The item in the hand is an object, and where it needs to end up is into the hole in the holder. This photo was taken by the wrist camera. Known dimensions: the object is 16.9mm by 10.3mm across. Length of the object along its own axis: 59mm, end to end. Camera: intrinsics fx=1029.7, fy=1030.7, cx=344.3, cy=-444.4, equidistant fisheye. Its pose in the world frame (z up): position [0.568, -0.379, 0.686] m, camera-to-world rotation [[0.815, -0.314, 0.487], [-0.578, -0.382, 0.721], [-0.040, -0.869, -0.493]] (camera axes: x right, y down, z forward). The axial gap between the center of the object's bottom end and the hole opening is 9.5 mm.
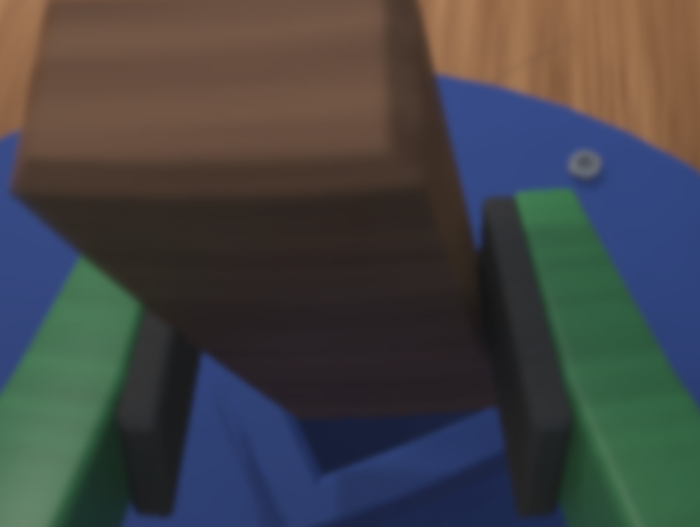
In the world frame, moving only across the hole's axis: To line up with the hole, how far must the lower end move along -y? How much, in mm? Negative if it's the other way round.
-0.2
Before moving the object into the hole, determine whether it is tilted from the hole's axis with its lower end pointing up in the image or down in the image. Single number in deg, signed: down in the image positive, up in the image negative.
-4
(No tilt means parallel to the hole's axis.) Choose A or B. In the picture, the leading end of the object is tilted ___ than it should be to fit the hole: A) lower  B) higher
B
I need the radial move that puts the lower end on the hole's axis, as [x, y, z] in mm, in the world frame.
[-1.1, 0.2, 0.0]
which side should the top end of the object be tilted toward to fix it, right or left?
right
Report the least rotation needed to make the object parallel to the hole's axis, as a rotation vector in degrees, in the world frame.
[2, 8, 0]
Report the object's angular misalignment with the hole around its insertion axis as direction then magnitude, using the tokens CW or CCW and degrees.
CW 23
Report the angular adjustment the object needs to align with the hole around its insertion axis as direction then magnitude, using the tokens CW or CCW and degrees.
CCW 23
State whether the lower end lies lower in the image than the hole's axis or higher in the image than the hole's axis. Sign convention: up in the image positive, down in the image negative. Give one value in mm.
0.5
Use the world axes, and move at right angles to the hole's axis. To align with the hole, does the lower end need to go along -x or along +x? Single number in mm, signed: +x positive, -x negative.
-1.1
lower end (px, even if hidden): (397, 364)
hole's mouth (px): (386, 393)
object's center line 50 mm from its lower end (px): (259, 160)
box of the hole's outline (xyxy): [278, 314, 496, 474]
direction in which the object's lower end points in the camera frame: [0.17, 0.82, 0.54]
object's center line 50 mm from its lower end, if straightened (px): (397, 99)
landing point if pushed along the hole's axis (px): (397, 389)
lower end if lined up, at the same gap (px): (385, 370)
